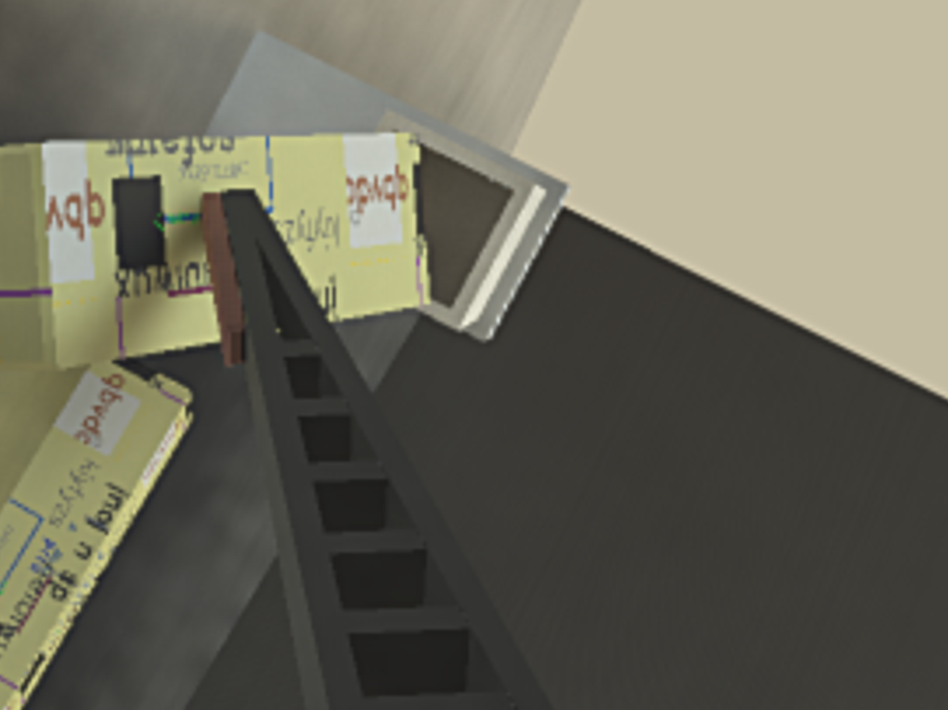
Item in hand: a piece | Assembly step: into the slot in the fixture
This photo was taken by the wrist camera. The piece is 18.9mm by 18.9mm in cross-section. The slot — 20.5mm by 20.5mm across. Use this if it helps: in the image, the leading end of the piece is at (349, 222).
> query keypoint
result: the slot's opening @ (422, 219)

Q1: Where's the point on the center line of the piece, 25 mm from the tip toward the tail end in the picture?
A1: (238, 233)
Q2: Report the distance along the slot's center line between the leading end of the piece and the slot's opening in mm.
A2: Hard to tell from nearly end-on: roughly 74 to 108 mm. A side view would settle it.
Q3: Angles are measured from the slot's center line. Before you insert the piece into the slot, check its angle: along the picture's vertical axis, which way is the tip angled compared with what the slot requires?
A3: Up
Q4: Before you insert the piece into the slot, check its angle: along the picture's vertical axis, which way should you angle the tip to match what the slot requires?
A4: Down
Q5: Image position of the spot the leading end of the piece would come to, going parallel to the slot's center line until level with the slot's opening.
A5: (416, 228)
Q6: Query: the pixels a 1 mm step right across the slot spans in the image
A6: 6.6
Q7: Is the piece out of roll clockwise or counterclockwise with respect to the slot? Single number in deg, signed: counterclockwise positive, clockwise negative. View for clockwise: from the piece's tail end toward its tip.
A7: 31
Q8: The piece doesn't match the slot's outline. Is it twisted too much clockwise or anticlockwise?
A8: anticlockwise
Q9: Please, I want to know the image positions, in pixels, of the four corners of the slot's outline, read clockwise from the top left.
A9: (393, 129), (515, 190), (451, 309), (331, 247)
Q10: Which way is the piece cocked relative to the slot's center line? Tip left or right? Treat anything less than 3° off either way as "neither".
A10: right
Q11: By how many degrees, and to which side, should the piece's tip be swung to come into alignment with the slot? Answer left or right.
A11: 20 degrees, left
